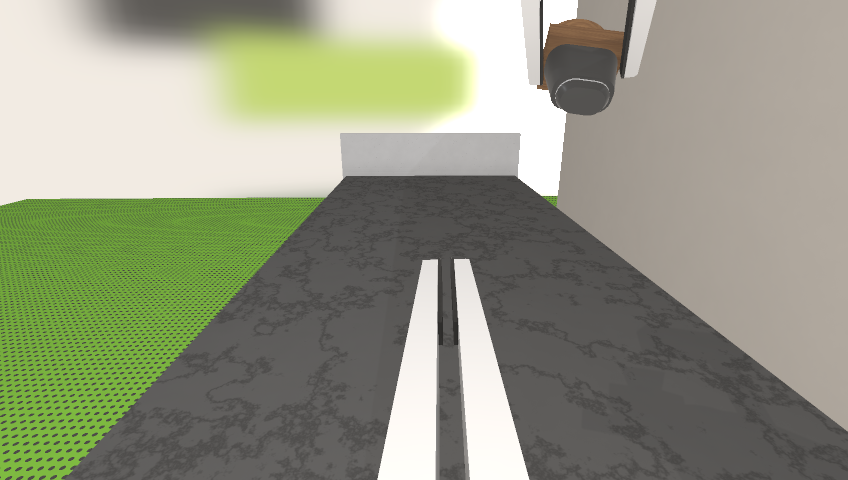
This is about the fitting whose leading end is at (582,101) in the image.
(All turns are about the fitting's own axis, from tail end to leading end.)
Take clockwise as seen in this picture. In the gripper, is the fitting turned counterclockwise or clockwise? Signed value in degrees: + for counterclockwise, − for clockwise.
-13.7

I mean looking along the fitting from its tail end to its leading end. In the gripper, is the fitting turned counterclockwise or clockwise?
counterclockwise

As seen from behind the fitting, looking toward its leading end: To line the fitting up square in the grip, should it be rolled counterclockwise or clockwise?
clockwise
